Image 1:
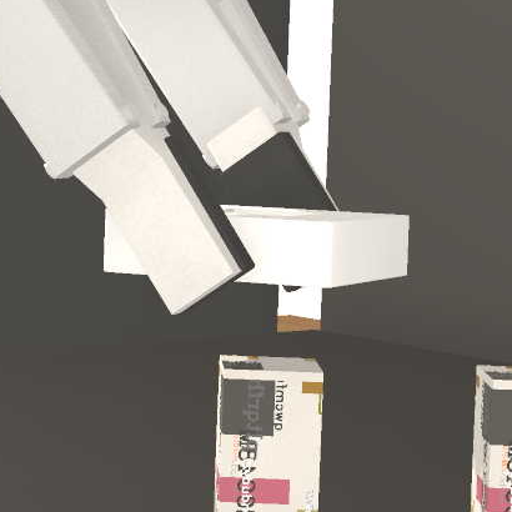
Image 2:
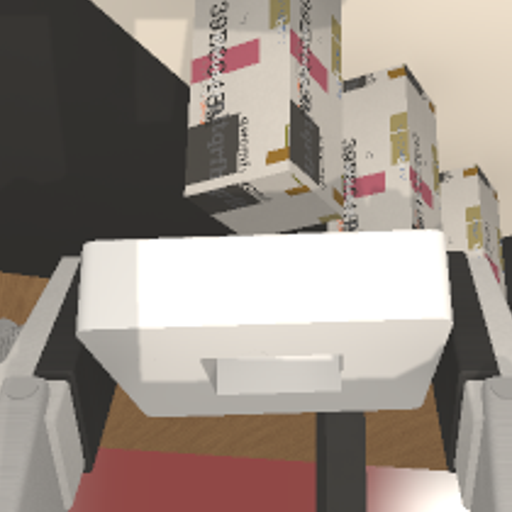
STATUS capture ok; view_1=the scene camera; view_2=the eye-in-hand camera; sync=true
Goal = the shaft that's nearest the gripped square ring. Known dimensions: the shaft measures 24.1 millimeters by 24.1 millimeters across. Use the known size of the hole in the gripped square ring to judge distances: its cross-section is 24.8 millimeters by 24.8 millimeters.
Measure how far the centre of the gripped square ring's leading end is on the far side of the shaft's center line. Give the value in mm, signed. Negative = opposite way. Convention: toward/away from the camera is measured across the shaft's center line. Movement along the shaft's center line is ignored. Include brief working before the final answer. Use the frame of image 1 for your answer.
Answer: Image 1: leading end at (258, 273), shaft at (270, 363)
Image 2: leading end at (274, 299), shaft at (266, 207)
Let g be the gap along the axis, d the offset away from image 1's camera, and s the offset to the right in image 1
s ≈ -3.9 mm
In image 1 it looks 22.3 mm out along the axis: 0.99 g + 0.14 d = 22.3
In image 2 it looks 1.9 mm across the axis (right is positive): 0.89 d + 0.45 s = 1.9
Solving: g = 21.9 mm, d = 4.1 mm
=> +4.1
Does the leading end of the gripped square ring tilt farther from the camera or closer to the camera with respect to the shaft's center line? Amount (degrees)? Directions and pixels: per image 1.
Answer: Closer, 2°
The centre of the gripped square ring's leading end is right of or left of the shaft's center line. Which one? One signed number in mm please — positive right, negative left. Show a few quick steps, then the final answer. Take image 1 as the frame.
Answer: Leading end at (258, 273), shaft at (270, 363)
Gap along the axis ≈ 21.9 mm
Pushed straight on, it lands at (254, 360)
Its miss has a component of 15.7 px left
Scale that way ≈ 4.03 px/mm
Offset = 15.7 / 4.03 = 3.9 mm
=> -3.9
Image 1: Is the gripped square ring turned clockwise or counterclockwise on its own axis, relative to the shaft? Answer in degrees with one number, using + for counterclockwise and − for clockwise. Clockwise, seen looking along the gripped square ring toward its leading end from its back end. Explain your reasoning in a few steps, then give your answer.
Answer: Across its leading end, its midline runs from (150, 265) to (371, 281)
Matched to the shaft, that would run from (139, 268) to (377, 277)
So it's rolled about 26° clockwise
=> -26
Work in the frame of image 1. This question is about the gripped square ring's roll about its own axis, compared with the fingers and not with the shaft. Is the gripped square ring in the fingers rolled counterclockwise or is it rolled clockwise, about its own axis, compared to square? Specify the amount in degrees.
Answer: Counterclockwise, 2°
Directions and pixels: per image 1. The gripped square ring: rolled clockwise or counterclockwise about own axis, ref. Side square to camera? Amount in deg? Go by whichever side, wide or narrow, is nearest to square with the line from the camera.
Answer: Clockwise, 22°
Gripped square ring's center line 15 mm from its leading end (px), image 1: (260, 213)
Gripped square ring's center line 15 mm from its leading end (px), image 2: (275, 374)
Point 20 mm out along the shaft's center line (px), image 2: (264, 298)
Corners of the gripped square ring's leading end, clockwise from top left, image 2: (78, 240), (447, 227), (415, 341), (150, 350)
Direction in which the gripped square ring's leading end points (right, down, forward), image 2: [-0.03, -0.93, 0.36]
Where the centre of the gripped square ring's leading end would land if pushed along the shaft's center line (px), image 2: (275, 196)
